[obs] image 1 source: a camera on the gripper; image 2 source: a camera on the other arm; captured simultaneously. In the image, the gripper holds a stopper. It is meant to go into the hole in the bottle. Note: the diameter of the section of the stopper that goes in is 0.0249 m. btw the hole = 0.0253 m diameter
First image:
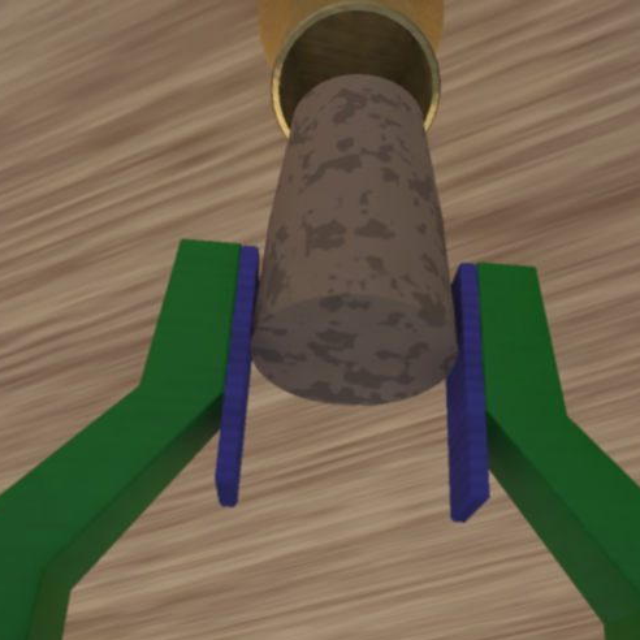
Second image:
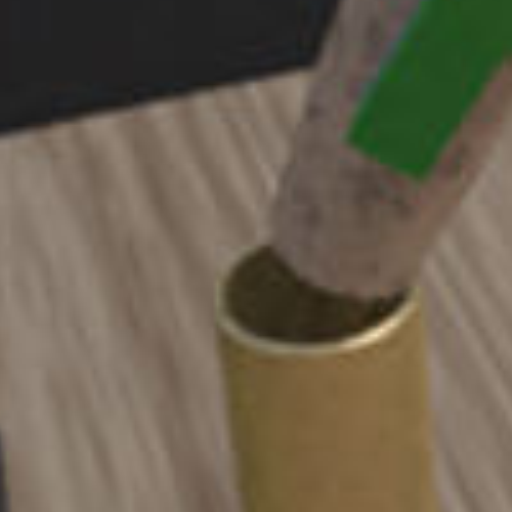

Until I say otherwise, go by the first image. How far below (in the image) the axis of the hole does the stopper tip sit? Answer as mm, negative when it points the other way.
+4

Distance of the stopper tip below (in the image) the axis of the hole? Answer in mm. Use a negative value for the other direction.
+4

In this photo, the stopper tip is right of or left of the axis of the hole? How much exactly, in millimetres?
0 mm

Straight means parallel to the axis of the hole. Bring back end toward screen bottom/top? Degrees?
Toward screen top, 24°

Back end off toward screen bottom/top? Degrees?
Toward screen bottom, 24°

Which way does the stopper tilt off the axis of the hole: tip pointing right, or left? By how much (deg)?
Right, 1°

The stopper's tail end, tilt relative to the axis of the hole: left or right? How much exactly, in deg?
Left, 1°
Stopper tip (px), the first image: [357, 129]
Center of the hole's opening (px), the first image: [355, 92]
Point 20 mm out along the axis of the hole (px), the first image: [357, 128]
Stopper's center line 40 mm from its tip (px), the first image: [353, 338]
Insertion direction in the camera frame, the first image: [0.03, -0.52, 0.86]
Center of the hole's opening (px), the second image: [316, 285]
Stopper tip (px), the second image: [343, 242]
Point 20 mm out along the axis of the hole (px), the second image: [303, 161]
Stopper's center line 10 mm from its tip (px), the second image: [369, 186]
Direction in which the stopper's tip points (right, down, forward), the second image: [-0.40, 0.81, 0.43]
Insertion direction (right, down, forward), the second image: [0.01, 0.89, 0.46]
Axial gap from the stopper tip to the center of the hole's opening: 7 mm
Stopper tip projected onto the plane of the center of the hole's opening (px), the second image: [347, 282]
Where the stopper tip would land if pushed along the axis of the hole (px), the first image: [356, 117]

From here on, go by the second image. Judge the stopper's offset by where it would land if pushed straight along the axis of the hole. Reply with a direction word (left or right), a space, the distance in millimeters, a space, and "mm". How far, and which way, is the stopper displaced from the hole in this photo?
right 4 mm
